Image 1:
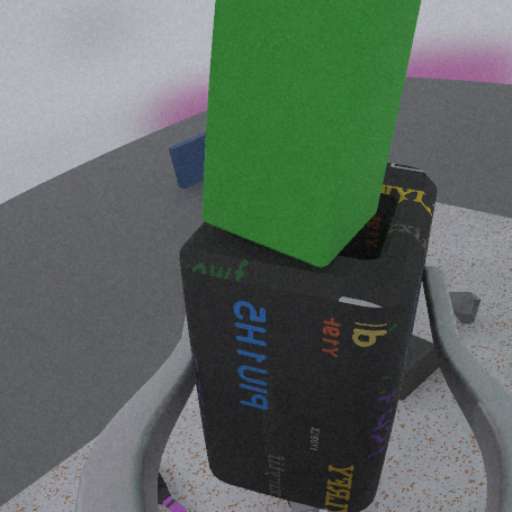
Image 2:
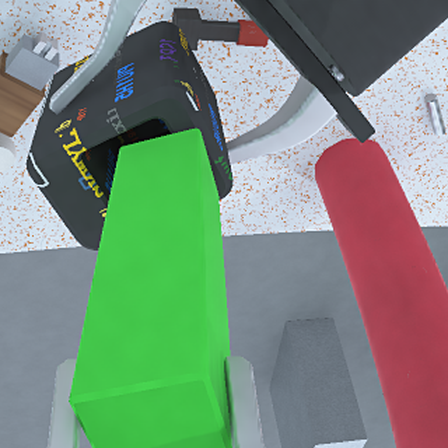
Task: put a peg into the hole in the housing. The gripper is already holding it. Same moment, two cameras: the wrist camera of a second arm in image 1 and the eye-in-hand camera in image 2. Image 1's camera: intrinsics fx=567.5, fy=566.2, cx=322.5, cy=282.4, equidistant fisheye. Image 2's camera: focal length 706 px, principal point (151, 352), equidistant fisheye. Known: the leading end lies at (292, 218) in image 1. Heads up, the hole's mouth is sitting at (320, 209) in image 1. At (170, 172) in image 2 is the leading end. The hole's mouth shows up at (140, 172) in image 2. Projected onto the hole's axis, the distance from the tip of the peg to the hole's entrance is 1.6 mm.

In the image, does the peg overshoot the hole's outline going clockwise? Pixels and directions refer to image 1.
Yes.
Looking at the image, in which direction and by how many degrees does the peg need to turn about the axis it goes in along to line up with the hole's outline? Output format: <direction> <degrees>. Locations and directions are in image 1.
counterclockwise 11
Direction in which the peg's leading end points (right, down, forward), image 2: [0.05, -0.64, 0.77]
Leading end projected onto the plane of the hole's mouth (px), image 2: (169, 169)
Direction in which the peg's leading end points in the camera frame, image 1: [-0.14, 0.80, 0.59]
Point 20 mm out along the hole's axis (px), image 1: (326, 94)
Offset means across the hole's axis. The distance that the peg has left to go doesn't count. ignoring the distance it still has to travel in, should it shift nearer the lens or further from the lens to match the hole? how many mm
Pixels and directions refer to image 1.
further from the lens, 6.2 mm
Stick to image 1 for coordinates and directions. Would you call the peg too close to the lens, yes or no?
Yes
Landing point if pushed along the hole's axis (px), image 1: (292, 226)
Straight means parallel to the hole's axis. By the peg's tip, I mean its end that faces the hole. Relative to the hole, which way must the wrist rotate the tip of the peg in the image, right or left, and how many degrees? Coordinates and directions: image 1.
Right, 6 degrees
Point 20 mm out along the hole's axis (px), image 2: (139, 215)
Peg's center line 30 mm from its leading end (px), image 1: (319, 27)
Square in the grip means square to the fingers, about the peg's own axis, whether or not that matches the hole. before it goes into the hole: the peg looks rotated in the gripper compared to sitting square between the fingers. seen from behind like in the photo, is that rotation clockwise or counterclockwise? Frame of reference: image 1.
counterclockwise
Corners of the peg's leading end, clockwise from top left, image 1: (206, 223), (270, 178), (371, 214), (320, 268)
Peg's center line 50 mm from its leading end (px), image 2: (164, 281)
